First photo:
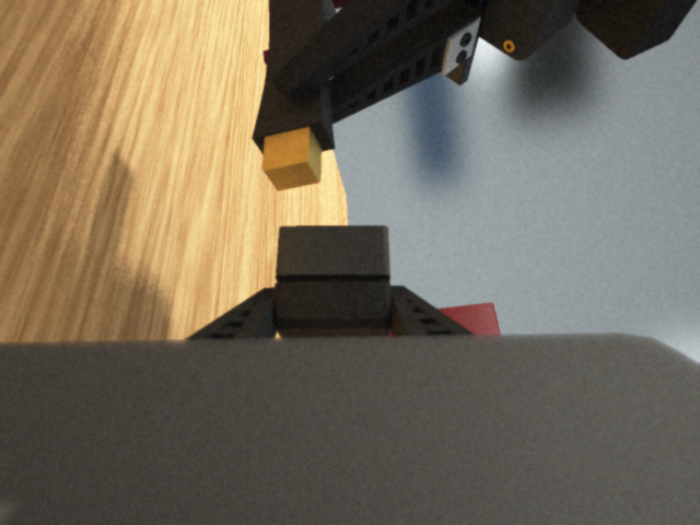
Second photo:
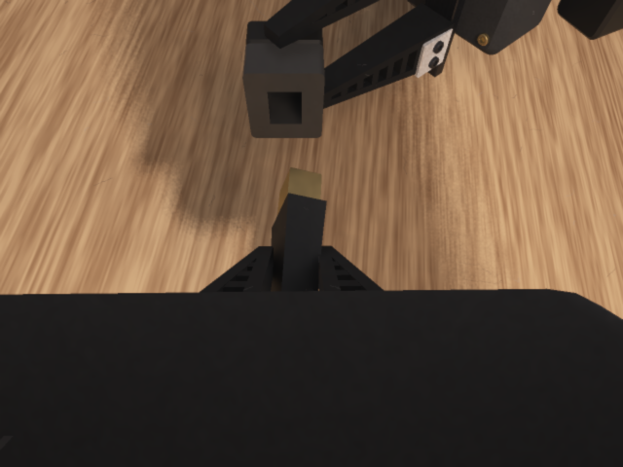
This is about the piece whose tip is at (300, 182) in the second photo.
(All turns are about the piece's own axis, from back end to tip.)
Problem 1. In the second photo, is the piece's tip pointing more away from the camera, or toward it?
away
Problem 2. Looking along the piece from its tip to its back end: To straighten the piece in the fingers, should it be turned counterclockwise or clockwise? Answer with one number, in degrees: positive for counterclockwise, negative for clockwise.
-16.1
